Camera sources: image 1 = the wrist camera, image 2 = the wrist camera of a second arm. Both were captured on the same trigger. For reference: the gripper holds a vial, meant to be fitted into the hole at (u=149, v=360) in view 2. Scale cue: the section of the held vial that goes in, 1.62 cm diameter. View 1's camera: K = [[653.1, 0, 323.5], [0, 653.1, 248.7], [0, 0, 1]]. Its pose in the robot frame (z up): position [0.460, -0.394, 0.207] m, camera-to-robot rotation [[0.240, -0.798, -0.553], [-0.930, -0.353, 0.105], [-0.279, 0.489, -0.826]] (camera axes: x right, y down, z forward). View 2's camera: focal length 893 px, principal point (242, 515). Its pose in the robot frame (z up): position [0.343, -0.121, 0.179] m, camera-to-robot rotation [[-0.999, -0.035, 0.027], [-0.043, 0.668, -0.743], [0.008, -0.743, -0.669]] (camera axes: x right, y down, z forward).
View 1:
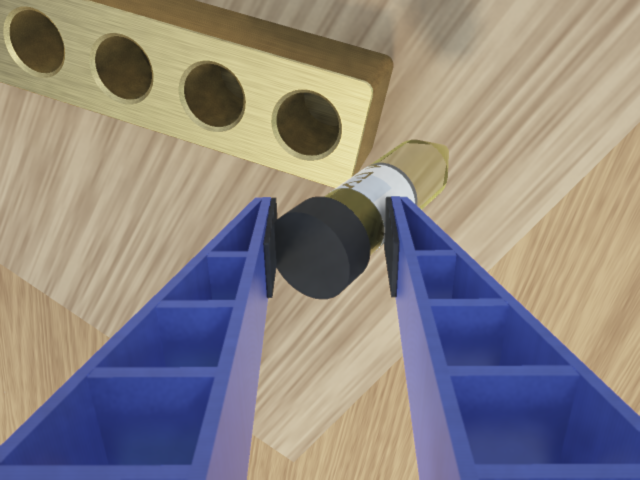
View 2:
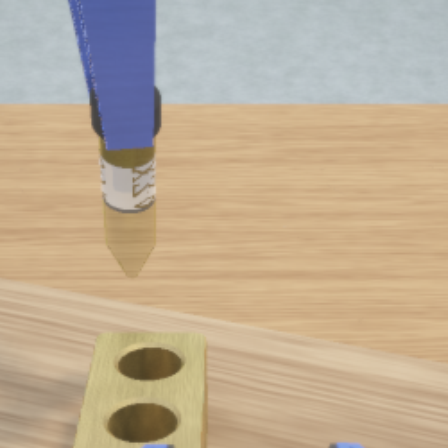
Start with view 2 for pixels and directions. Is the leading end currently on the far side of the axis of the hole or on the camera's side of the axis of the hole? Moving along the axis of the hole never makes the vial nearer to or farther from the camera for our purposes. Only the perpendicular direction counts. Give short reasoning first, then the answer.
View 2: leading end at (132, 274), hole at (149, 360)
View 1: leading end at (442, 151), hole at (306, 126)
Let g be the gap along the axis, d the offset away from view 2's camera, and s the offset to the right in view 2
s ≈ -3.5 mm
In view 2 it looks 28.8 mm out along the axis: 0.85 g + 0.53 d = 28.8
In view 1 it looks 31.5 mm across the axis (right is positive): 0.82 d + 0.58 s = 31.5
Solving: g = 8.4 mm, d = 40.9 mm
Answer: Far side
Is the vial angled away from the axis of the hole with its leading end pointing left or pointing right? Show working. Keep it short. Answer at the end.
Leading end at (132, 274)
30 mm back along its center line: (129, 200)
If it were straight, that would be at (124, 185)
The difference has a component of 3.3 px right
At about 3.26 px/mm, that's 3.3 / 3.26 = 1.0 mm
Its tail end leans asin(1.0 / 30) = 2° that way, so its leading end points left
Answer: Left
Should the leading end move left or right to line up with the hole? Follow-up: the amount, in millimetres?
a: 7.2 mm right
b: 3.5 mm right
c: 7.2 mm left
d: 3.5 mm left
b
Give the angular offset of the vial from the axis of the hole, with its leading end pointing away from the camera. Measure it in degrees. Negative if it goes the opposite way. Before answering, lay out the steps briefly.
If it were straight, the vial would be seen about 63° from end-on
It's seen about 47° from end-on
Its tail end leans 63 - 47 = 16° towards the camera, so its leading end points away from the camera
Answer: 16
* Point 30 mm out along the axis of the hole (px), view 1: (271, 164)
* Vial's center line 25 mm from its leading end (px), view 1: (399, 185)
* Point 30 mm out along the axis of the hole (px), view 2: (143, 270)
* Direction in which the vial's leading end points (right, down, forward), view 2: [-0.08, 0.52, 0.85]
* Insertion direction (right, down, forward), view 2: [-0.01, 0.74, 0.67]
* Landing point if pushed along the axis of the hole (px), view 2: (133, 296)
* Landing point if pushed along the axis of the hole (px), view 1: (445, 140)
